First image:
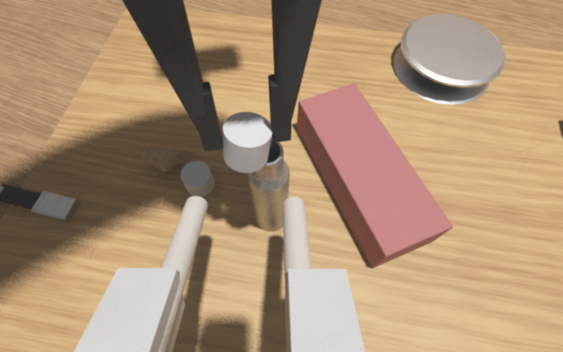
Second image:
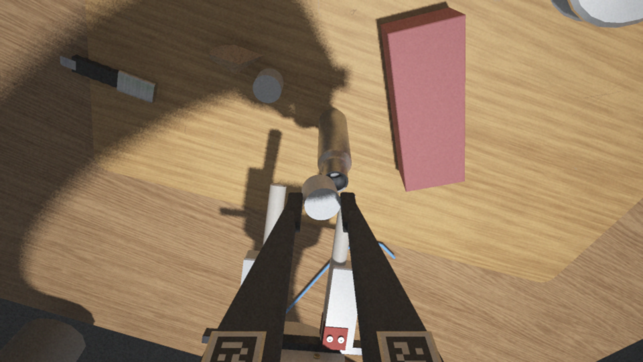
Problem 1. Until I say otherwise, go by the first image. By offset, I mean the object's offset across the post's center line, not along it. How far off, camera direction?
3.2 mm too close to the camera.
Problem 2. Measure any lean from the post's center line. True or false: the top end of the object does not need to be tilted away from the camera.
True
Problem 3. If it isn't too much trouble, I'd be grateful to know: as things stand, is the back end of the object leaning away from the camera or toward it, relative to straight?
Away
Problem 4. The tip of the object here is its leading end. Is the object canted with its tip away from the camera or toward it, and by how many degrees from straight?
Tip toward the camera, 7.3°
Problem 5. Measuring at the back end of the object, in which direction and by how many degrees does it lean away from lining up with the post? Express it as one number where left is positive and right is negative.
-8.8°
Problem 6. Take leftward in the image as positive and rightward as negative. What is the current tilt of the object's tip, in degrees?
8.8°
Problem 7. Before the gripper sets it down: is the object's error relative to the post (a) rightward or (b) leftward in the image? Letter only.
b
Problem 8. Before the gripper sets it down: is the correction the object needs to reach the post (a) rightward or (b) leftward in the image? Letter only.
a
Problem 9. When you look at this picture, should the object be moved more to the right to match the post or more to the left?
right
